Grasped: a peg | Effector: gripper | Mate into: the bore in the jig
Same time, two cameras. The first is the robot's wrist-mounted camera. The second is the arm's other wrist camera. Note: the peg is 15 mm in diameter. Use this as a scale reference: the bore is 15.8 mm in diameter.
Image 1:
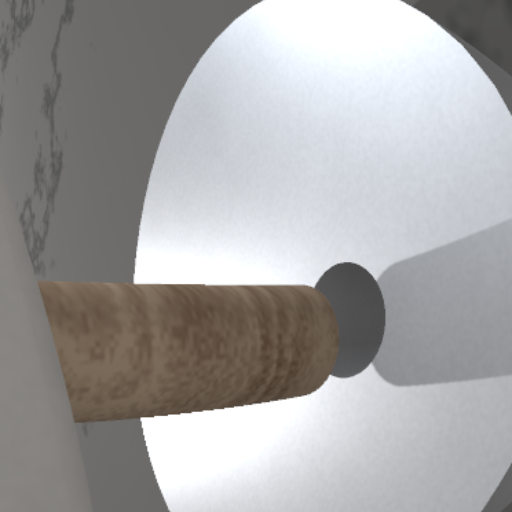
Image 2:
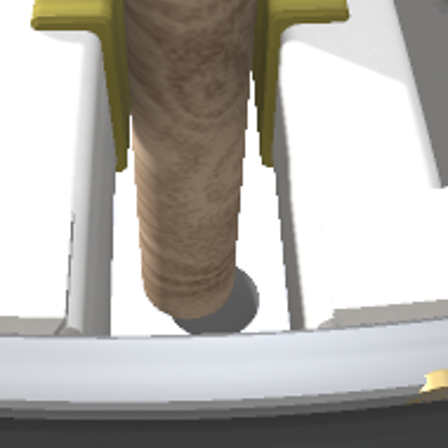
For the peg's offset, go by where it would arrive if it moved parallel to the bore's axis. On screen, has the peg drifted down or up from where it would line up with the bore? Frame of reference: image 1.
Down
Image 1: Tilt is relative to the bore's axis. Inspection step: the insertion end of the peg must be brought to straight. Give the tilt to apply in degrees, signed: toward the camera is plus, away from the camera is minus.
2°
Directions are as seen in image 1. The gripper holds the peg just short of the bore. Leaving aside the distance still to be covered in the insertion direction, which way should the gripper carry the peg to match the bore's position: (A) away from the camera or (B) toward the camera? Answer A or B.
B
